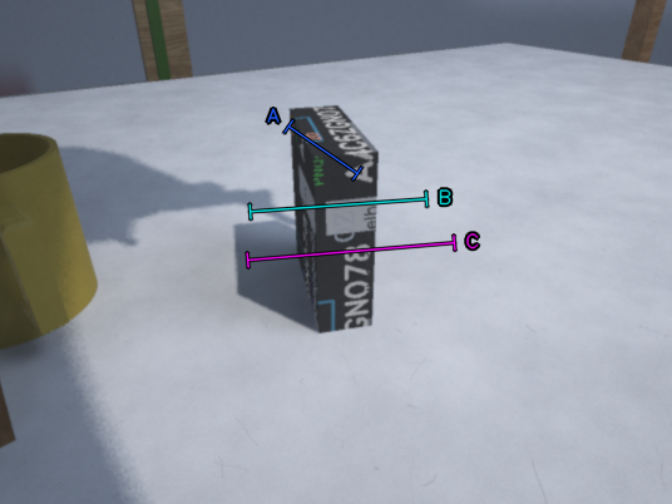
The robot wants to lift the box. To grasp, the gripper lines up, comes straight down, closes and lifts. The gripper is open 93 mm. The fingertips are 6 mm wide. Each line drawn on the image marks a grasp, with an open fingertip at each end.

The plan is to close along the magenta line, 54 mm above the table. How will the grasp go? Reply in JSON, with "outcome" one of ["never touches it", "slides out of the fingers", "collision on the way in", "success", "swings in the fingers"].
{"outcome": "never touches it"}
